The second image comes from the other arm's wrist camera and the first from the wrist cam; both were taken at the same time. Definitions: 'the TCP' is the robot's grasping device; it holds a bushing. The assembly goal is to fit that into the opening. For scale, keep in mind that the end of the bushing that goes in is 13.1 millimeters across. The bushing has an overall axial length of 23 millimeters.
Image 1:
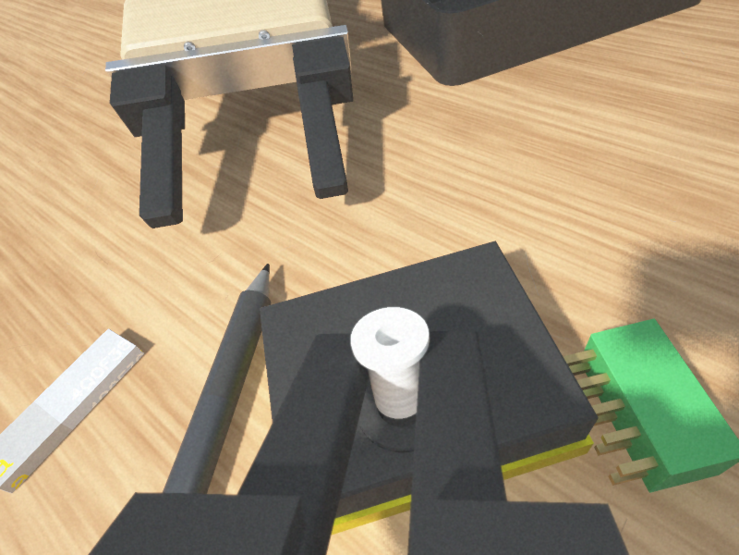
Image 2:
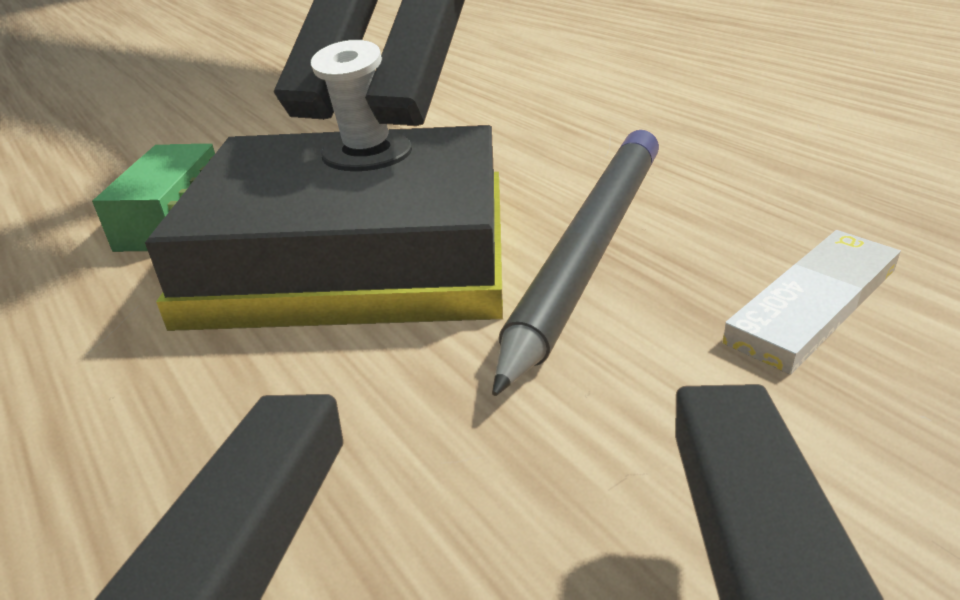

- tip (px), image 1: (399, 396)
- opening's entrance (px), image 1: (402, 401)
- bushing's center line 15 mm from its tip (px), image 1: (393, 358)
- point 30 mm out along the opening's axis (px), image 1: (388, 344)
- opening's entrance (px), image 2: (366, 146)
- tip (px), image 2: (365, 135)
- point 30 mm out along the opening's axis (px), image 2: (349, 36)
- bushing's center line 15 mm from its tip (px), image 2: (353, 86)
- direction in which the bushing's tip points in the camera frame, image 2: [0.10, 0.70, 0.71]
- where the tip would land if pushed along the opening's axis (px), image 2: (366, 146)
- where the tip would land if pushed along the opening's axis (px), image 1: (401, 401)

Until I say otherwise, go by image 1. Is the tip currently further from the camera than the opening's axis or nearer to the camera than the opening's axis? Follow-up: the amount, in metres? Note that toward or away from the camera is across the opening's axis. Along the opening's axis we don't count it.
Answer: 0.0000 m

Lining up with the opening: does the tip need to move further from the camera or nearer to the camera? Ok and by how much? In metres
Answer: 0.0000 m

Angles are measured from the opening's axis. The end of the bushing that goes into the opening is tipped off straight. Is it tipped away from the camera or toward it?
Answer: toward

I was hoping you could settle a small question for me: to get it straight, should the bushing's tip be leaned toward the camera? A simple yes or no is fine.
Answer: No

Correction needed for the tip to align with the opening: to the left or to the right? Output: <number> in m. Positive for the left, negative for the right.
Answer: -0.0002

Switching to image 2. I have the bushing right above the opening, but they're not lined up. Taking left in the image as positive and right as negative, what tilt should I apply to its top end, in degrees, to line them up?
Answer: -5°
